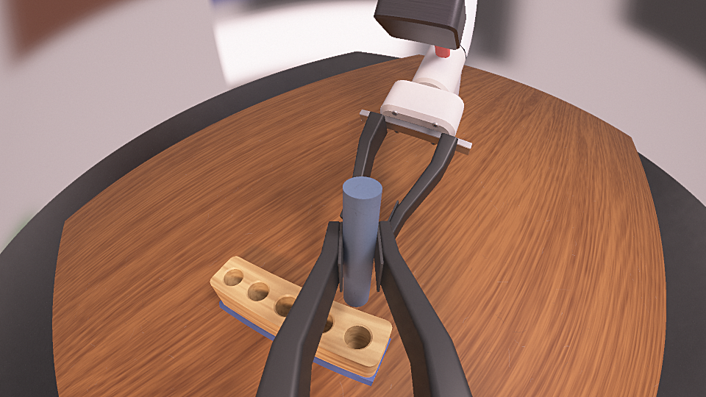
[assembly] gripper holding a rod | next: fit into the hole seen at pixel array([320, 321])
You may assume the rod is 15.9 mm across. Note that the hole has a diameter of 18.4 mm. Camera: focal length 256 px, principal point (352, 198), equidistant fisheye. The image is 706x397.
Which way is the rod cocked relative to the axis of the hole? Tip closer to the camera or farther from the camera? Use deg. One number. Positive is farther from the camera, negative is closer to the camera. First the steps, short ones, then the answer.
Tip at (356, 296)
50 mm back along its center line: (359, 241)
If it were straight, that would be at (357, 240)
The difference has a component of 1.5 px closer to the camera
At about 1.5 px/mm, that's 1.5 / 1.5 = 1.0 mm
Its tail end leans asin(1.0 / 50) = 1° that way, so its tip points farther from the camera
So: 1
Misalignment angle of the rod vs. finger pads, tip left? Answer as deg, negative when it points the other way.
1
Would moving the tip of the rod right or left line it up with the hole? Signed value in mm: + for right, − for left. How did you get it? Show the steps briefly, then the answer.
Tip at (356, 296), hole at (320, 321)
Gap along the axis ≈ 30.7 mm
Pushed straight in, it lands at (355, 318)
Its miss has a component of 35.5 px right
Scale that way ≈ 1.41 px/mm
Offset = 35.5 / 1.41 = 25.2 mm
So: -25.2
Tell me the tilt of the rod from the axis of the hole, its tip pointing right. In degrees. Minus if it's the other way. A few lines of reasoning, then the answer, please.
Tip at (356, 296)
50 mm back along its center line: (359, 241)
If it were straight, that would be at (357, 240)
The difference has a component of 1.9 px right
At about 2.08 px/mm, that's 1.9 / 2.08 = 0.9 mm
Its tail end leans asin(0.9 / 50) = 1° that way, so its tip points left
So: -1
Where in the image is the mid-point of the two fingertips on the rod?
(358, 237)
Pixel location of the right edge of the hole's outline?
(333, 320)
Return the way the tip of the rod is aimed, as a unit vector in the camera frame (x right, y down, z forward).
[-0.02, 0.80, 0.60]
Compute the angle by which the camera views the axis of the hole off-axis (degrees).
27
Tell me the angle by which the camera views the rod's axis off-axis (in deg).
31
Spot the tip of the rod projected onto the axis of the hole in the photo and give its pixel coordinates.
(315, 299)
